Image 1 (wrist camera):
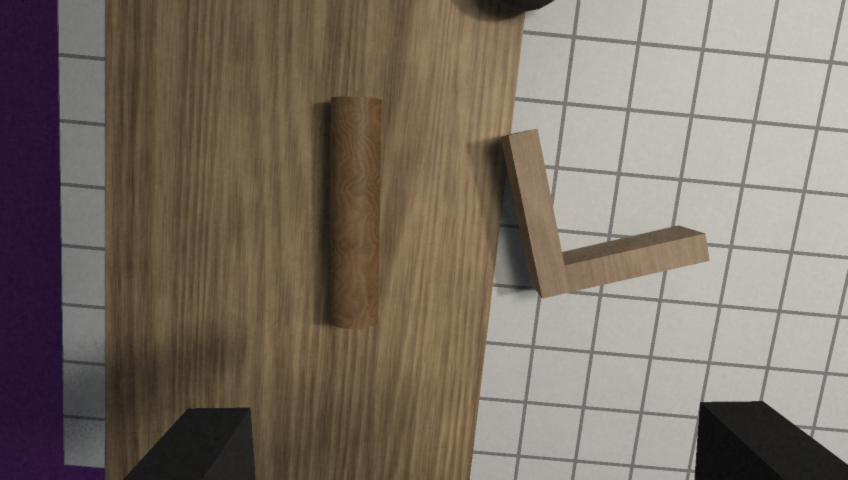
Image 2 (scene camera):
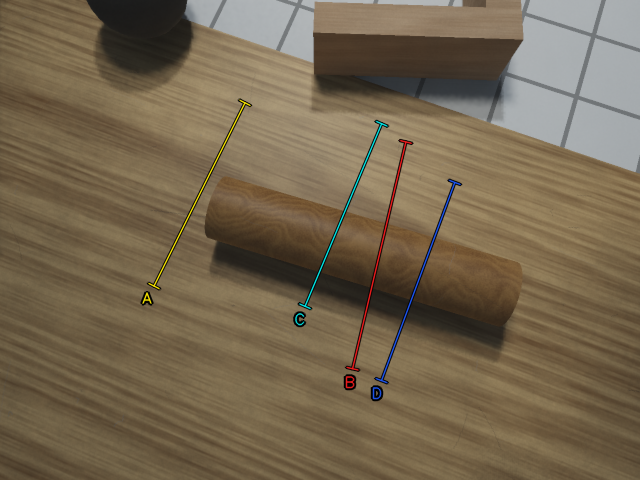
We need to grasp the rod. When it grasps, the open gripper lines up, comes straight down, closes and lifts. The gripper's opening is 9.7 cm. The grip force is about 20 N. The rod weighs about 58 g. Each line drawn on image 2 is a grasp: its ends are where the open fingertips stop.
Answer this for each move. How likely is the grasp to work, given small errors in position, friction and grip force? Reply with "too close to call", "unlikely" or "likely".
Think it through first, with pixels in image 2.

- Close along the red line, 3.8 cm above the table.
Open fingertips: (352, 368) and (405, 141)
Way in: clear.
Between the pads: nothing. They close 0.8 cm short of it.
Answer: unlikely
